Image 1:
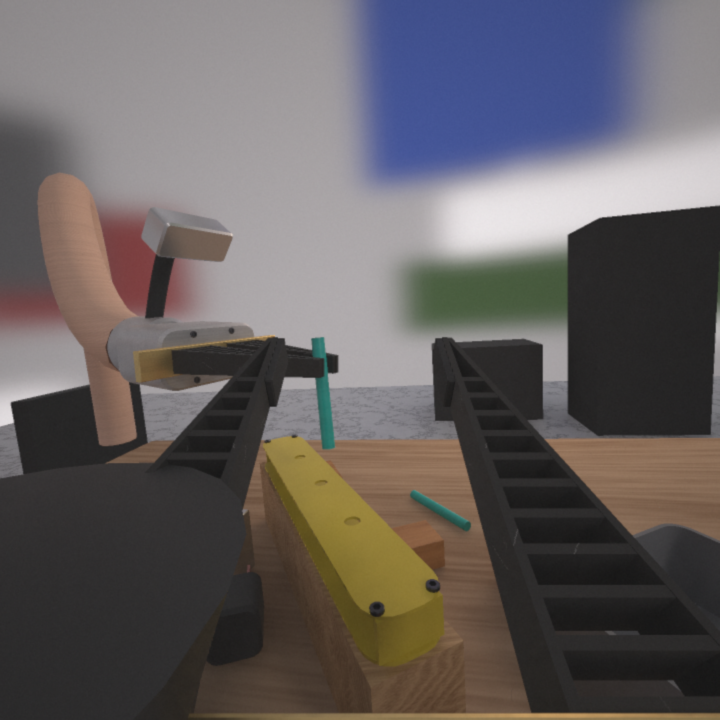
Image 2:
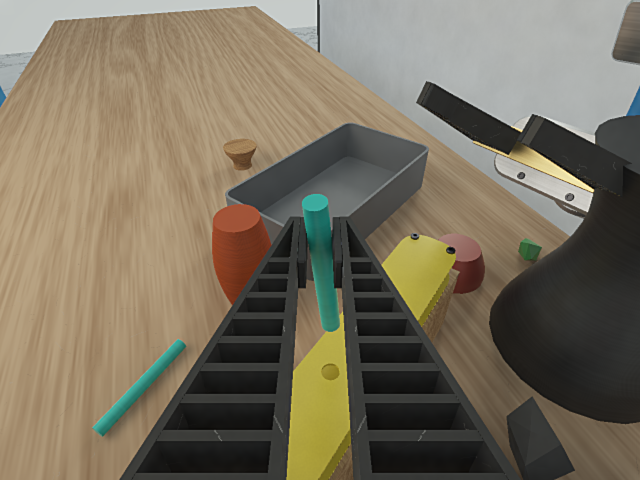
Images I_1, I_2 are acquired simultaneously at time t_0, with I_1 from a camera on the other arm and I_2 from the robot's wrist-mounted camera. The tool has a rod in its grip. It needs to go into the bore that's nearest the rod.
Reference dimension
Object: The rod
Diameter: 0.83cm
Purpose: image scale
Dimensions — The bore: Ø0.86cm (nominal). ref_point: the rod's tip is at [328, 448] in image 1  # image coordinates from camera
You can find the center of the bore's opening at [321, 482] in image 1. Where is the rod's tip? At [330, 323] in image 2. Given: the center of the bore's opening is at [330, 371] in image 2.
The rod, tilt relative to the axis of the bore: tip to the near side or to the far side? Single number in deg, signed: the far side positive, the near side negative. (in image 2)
6
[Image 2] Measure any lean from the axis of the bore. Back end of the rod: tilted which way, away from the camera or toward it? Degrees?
Toward the camera, 6°
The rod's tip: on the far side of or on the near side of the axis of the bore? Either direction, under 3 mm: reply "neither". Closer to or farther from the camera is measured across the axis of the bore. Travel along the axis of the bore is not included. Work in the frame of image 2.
far side
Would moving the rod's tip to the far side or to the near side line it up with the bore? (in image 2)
near side
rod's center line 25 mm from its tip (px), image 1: [324, 408]
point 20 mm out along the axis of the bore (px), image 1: [318, 453]
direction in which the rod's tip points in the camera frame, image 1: [0.10, 0.99, 0.00]
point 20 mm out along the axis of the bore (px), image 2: [331, 346]
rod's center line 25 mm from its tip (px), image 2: [326, 289]
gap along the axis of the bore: 24.6 mm
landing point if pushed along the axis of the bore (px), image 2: [330, 355]
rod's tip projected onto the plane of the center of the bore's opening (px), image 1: [331, 485]
